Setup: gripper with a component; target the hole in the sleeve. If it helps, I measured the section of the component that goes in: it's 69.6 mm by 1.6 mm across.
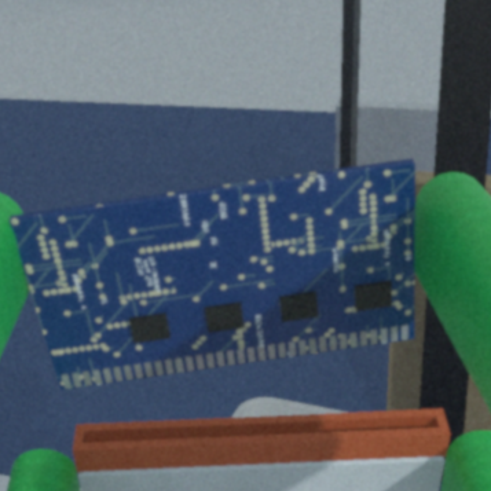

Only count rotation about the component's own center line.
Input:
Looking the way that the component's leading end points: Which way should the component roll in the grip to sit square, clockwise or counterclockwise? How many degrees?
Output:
Clockwise, 3 deg
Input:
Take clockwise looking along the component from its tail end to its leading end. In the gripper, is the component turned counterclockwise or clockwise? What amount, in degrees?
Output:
Counterclockwise, 3 deg
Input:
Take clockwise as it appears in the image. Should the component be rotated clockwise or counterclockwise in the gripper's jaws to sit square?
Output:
Clockwise
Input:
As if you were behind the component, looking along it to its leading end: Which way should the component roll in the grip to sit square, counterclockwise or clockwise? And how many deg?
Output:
Clockwise, 3 deg
